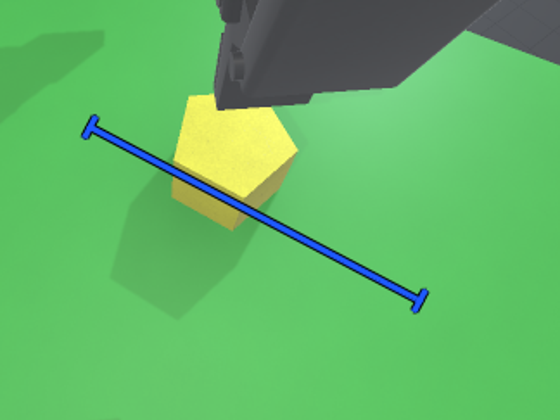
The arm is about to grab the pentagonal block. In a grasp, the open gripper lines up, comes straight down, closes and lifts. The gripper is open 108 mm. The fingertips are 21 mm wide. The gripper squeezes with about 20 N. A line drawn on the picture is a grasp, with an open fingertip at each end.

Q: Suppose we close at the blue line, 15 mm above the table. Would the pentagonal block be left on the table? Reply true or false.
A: false
